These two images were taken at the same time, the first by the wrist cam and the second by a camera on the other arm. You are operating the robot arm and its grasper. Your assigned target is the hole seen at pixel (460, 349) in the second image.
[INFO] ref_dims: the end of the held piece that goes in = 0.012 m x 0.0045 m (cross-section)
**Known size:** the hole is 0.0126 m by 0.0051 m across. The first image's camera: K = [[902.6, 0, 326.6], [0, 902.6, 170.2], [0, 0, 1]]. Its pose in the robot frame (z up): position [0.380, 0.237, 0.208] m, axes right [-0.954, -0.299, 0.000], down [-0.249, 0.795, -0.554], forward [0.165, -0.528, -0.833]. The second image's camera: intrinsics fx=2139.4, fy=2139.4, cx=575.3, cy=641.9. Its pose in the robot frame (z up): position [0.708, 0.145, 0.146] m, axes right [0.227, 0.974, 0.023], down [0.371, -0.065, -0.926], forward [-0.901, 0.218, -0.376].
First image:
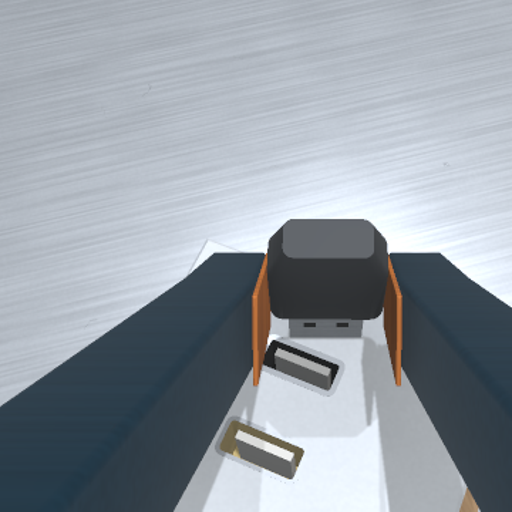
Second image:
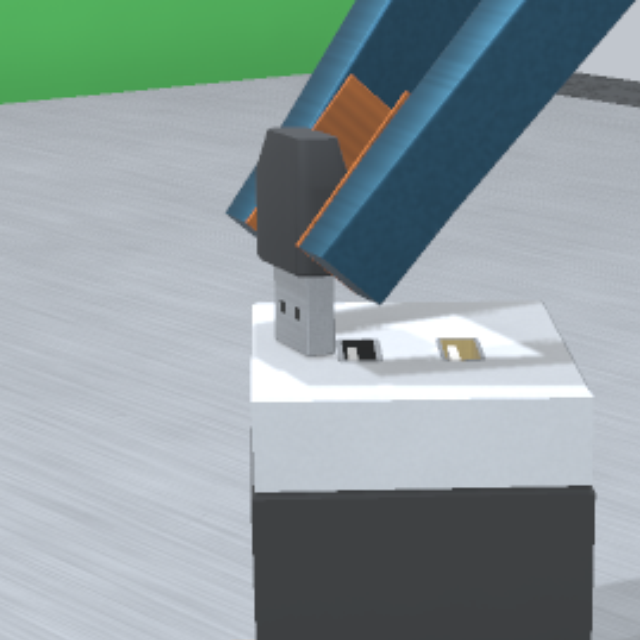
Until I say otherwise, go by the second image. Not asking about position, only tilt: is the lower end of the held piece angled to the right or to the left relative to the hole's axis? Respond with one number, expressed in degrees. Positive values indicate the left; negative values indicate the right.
1
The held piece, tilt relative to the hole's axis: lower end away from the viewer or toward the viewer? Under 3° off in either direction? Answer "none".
none
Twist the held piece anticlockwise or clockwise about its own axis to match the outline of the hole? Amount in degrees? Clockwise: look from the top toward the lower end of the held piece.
23° clockwise
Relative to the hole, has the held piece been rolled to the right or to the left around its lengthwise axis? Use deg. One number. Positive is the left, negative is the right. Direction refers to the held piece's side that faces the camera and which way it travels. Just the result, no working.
-23
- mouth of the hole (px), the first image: (261, 449)
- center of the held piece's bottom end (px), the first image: (325, 325)
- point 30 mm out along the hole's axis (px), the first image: (247, 379)
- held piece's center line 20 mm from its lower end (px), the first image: (327, 273)
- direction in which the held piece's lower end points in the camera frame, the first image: [-0.02, 0.54, 0.84]
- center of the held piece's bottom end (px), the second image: (304, 347)
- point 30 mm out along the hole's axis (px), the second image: (460, 143)
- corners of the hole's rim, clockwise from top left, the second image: (439, 339), (473, 338), (481, 359), (446, 360)
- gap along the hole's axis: 0 mm
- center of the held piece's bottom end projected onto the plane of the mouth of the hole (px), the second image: (304, 349)
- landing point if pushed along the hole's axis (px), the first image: (325, 326)
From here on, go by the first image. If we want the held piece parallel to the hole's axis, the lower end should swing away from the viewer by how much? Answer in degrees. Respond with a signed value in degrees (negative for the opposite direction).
-1
